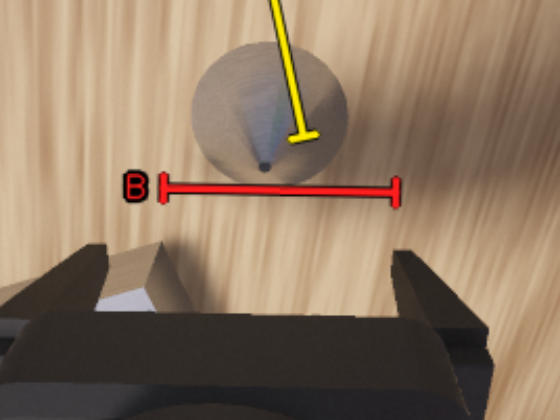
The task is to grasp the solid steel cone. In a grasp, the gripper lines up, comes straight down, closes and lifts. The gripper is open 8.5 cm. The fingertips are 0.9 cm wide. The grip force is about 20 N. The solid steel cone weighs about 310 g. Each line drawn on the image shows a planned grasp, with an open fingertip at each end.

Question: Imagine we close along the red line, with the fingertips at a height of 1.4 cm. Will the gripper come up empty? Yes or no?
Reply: Yes
